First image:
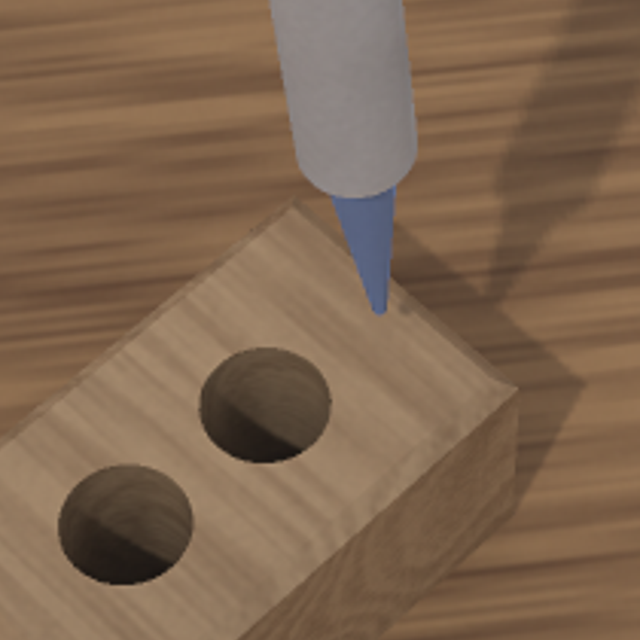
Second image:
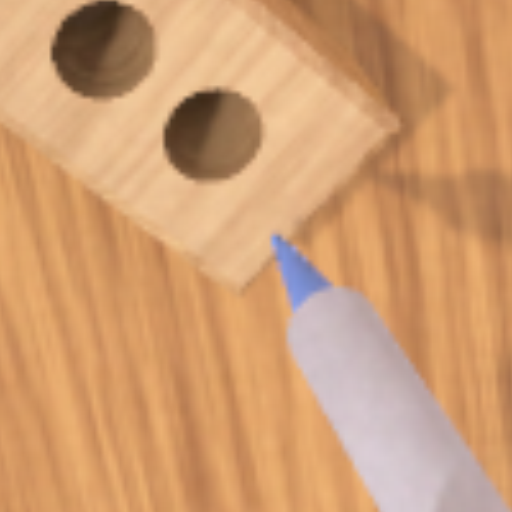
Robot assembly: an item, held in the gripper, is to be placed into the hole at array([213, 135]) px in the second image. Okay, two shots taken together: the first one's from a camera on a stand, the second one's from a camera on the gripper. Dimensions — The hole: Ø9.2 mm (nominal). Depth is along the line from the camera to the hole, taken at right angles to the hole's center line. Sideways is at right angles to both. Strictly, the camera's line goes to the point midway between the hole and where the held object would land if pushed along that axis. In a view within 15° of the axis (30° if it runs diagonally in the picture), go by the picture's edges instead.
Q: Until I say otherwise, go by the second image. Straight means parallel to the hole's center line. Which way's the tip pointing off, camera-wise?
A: Away from the camera.
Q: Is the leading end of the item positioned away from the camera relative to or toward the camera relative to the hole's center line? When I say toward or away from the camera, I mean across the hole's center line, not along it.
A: Away
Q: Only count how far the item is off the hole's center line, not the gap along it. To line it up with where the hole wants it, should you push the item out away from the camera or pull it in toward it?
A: Pull in
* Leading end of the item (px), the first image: x=379, y=308
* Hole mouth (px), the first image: x=265, y=404
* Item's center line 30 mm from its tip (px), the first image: x=343, y=52
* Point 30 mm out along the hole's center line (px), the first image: x=242, y=165
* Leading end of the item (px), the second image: x=276, y=238
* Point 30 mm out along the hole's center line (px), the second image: x=294, y=285
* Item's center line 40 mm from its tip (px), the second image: x=402, y=444
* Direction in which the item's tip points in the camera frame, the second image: [-0.29, -0.38, 0.88]
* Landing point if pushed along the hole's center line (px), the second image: x=260, y=210
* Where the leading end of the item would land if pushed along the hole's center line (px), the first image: x=380, y=353
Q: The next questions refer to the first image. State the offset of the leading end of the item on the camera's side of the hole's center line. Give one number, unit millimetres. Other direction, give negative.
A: -4
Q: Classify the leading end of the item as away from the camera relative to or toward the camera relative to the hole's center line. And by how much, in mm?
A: Away, 4 mm
